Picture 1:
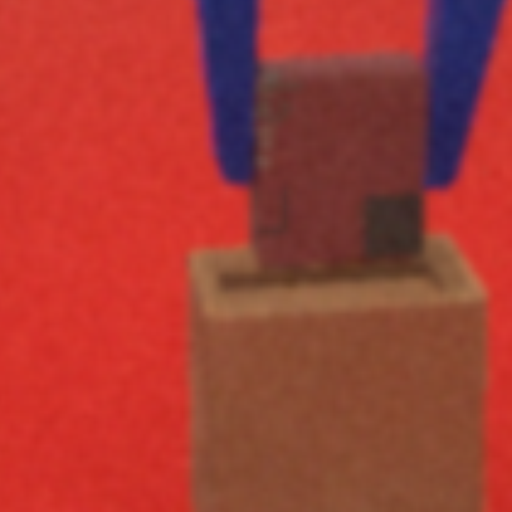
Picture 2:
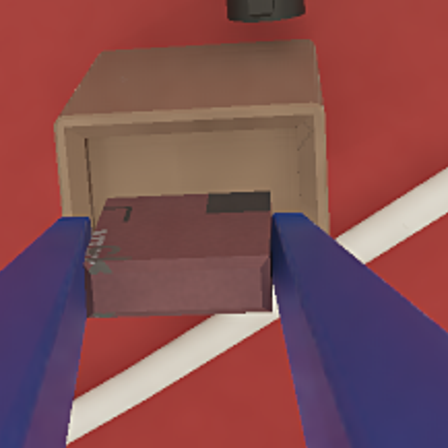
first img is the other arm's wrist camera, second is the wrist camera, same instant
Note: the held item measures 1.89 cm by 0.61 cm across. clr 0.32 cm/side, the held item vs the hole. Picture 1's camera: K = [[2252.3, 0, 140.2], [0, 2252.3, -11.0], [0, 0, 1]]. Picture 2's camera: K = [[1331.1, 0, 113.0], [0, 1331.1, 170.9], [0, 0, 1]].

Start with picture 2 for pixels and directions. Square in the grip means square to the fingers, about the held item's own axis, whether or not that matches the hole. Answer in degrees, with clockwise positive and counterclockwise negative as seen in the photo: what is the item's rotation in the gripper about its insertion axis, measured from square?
-3°
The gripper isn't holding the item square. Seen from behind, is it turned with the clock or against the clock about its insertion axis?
It's turned against the clock.
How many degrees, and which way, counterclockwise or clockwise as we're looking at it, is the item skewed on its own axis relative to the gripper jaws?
3 degrees counterclockwise
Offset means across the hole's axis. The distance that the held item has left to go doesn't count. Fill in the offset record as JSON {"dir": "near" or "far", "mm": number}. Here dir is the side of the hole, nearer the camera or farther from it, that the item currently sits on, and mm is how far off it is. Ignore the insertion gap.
{"dir": "far", "mm": 2.6}
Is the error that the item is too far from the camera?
Yes
